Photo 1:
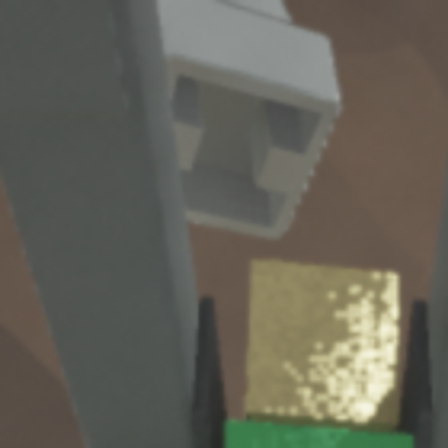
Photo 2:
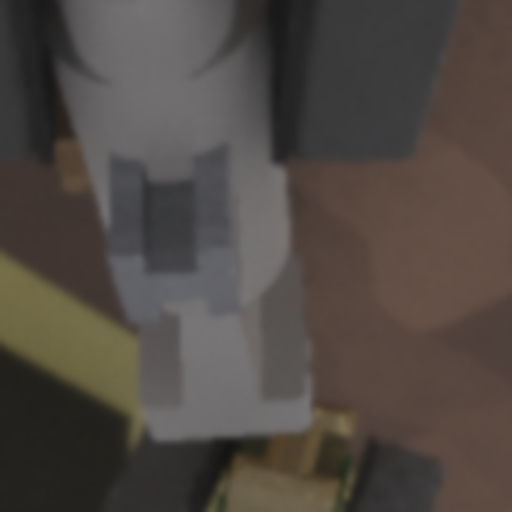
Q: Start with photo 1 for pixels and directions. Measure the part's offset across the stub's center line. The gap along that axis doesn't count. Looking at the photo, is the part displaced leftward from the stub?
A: Yes
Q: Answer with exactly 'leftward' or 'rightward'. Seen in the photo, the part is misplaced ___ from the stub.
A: leftward
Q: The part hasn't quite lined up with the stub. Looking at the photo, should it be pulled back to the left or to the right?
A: It should be pulled back to the right.
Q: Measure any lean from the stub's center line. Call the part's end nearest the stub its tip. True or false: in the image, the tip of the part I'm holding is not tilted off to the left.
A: True
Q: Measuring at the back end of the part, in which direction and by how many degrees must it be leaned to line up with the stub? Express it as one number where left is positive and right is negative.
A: -9°
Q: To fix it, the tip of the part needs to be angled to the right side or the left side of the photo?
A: It needs to be angled to the left side.
